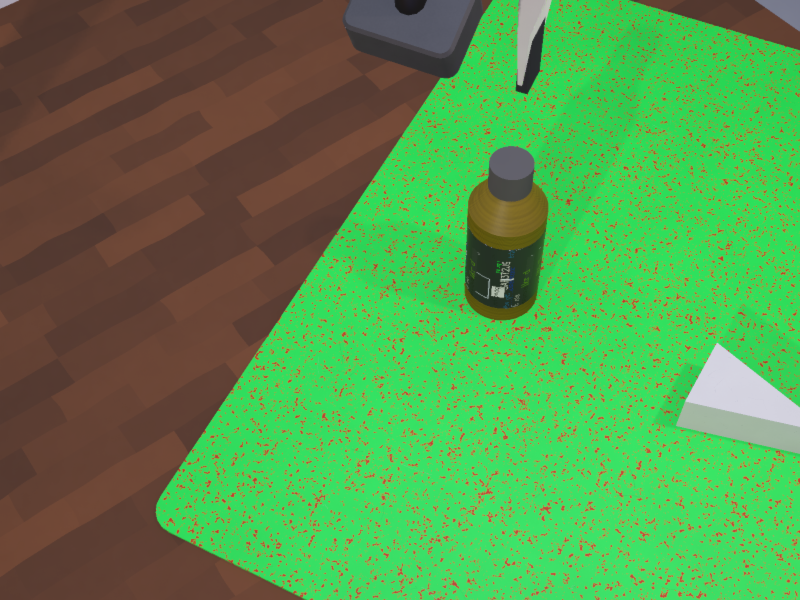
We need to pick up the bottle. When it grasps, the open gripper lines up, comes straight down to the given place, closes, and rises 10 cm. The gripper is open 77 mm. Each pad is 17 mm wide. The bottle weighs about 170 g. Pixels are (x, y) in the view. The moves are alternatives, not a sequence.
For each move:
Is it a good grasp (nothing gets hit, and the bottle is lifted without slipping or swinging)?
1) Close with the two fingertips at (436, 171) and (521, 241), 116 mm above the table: No
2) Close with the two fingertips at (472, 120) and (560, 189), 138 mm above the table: No
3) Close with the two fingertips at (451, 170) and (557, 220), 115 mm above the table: Yes
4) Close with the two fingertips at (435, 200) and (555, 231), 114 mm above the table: No
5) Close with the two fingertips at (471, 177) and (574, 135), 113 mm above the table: No
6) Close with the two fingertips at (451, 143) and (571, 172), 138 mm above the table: No
